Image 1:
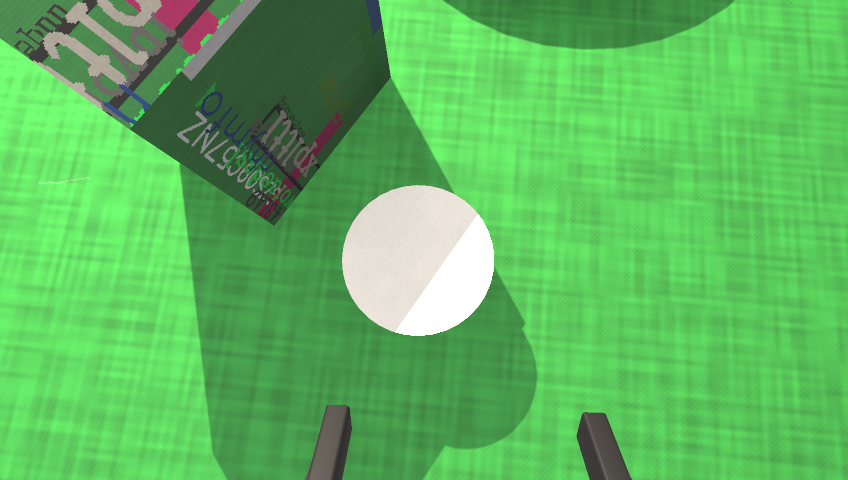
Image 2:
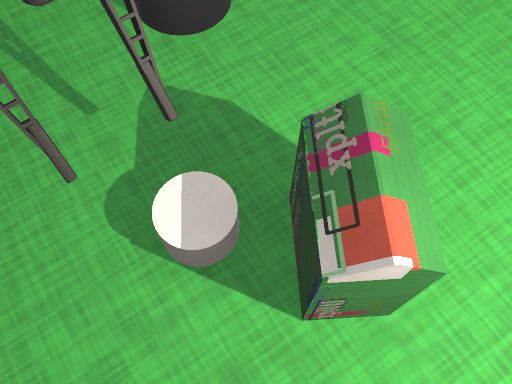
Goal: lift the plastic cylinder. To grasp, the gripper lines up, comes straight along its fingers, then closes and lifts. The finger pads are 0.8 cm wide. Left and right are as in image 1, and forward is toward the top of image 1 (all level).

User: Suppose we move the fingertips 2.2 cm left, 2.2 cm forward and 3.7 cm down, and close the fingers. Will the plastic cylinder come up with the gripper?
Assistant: No

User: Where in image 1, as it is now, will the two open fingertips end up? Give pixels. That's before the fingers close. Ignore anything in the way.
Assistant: [311, 337] and [484, 341]

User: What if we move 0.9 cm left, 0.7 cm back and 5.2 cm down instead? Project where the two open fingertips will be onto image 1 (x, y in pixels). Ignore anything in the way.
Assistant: [350, 412] and [515, 417]

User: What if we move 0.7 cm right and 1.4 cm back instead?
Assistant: [374, 469] and [607, 476]

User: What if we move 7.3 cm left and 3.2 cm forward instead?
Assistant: [112, 307] and [326, 312]

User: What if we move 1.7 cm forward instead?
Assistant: [352, 357] and [574, 363]

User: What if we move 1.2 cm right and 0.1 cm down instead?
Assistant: [393, 416] and [619, 423]
